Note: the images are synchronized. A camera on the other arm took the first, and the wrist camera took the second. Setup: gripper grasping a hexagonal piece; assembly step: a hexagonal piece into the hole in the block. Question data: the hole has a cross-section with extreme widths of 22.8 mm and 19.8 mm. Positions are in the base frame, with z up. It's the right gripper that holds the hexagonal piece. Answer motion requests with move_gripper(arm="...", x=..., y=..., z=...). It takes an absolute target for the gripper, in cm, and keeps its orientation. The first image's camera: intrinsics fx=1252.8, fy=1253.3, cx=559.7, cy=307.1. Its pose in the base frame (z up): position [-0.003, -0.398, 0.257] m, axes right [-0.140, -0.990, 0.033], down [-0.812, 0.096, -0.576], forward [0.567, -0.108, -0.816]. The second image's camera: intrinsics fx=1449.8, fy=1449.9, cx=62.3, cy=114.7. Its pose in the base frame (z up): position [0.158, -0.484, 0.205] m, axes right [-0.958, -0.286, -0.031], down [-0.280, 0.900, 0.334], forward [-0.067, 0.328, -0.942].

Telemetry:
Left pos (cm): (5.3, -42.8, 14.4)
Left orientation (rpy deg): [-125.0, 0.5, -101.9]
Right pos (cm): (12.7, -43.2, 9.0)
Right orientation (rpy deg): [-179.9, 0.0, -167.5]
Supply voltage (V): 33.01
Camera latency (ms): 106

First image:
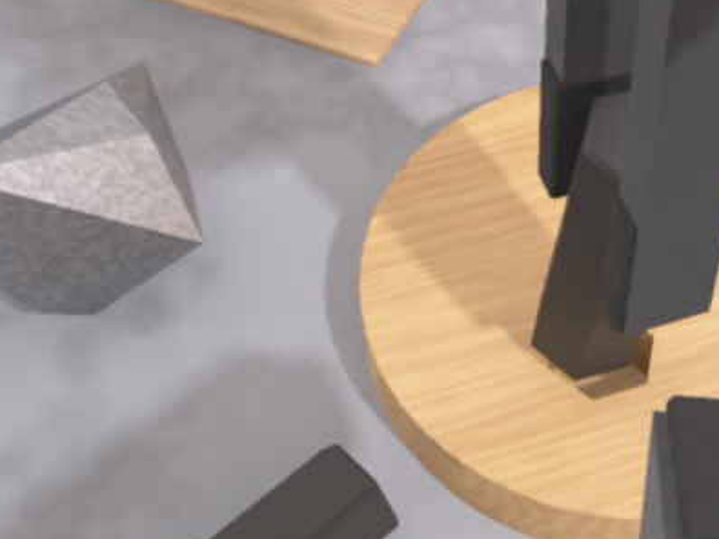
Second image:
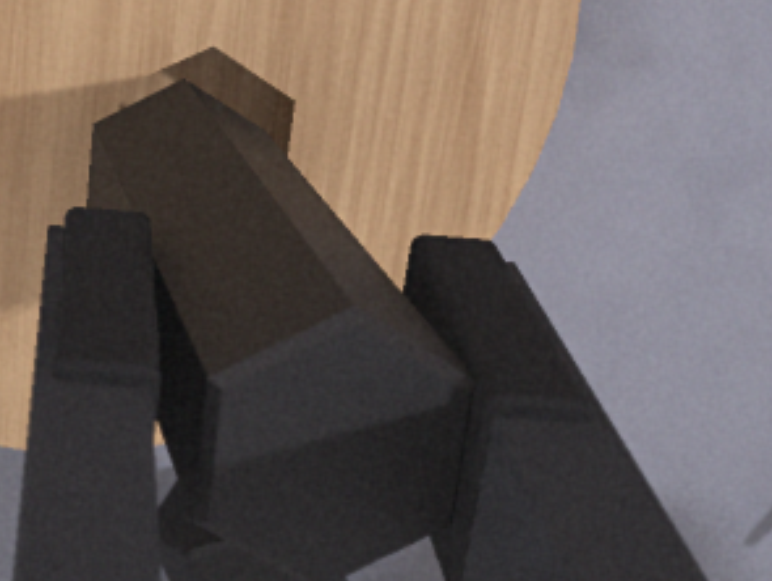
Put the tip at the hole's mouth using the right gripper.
move_gripper(arm="right", x=12.4, y=-43.5, z=8.7)

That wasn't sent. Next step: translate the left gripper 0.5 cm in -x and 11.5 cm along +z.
move_gripper(arm="left", x=4.8, y=-42.8, z=25.9)
